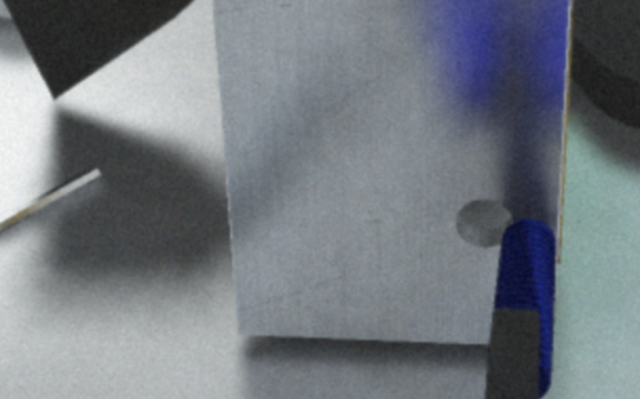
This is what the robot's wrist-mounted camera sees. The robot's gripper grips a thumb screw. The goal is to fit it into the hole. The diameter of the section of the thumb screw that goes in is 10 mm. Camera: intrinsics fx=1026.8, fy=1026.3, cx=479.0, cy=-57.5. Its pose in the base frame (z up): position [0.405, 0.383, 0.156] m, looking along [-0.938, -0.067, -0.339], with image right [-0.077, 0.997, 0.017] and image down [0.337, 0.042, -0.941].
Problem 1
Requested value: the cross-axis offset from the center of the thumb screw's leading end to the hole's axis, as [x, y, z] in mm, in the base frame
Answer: [0.3, -8.0, 1.5]

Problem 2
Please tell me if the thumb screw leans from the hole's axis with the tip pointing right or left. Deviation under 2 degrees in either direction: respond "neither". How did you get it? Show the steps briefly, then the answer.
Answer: Tip at (528, 240)
30 mm back along its center line: (519, 365)
If it were straight, that would be at (530, 363)
The difference has a component of 10.7 px left
At about 6.67 px/mm, that's 10.7 / 6.67 = 1.6 mm
Its rear end leans asin(1.6 / 30) = 3° that way, so its tip points right
Answer: Right

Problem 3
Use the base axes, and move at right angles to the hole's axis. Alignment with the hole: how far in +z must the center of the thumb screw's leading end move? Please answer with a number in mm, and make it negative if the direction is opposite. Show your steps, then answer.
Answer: Move right ≈ -8.0 mm, along [-0.04, 1.00, 0.01]
Move away from the camera ≈ -1.6 mm, along [0.00, 0.01, -1.00]
z: -8.0 × 0.01 + -1.6 × -1.0 = 1.5 mm
Answer: 1.5

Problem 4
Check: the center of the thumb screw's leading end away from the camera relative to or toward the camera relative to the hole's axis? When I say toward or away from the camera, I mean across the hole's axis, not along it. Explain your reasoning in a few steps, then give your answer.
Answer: Tip at (528, 240), hole at (484, 223)
Gap along the axis ≈ 2.5 mm
Pushed straight in, it lands at (528, 232)
Its miss has a component of 7.4 px away from the camera
Scale that way ≈ 4.71 px/mm
Offset = 7.4 / 4.71 = 1.6 mm
Answer: Away
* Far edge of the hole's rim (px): (484, 247)
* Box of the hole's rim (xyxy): [455, 199, 512, 247]
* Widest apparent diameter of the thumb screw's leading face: 54 px
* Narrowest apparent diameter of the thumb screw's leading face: 45 px
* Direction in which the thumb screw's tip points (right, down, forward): [0.09, -0.35, 0.93]
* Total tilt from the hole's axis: 3 degrees
